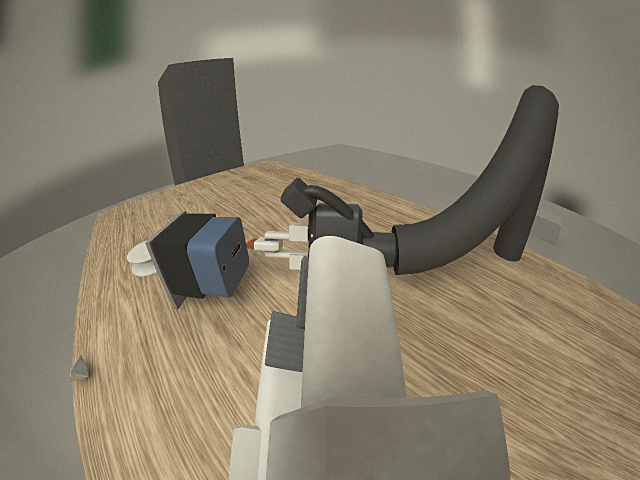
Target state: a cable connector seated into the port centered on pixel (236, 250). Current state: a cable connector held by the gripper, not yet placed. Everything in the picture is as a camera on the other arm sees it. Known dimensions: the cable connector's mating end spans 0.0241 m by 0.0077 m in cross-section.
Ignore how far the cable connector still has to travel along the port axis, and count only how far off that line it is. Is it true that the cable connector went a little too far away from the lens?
Yes
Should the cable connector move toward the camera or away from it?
toward
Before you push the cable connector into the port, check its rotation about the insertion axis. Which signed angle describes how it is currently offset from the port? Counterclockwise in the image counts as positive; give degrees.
-17.1°
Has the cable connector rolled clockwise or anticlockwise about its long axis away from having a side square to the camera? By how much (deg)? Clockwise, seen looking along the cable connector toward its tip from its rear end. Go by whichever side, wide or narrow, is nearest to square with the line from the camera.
Anticlockwise, 15.6°
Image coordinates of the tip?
[250, 243]
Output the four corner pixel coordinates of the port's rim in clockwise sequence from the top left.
[239, 242], [240, 247], [233, 258], [231, 252]
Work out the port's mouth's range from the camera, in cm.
32.5 cm
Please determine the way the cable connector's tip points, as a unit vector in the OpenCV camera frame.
[-0.99, -0.05, 0.12]
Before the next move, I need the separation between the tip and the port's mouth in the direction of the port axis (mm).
12.9 mm
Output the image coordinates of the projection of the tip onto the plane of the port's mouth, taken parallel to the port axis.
[240, 242]
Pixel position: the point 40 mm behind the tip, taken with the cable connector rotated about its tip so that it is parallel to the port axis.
[280, 244]
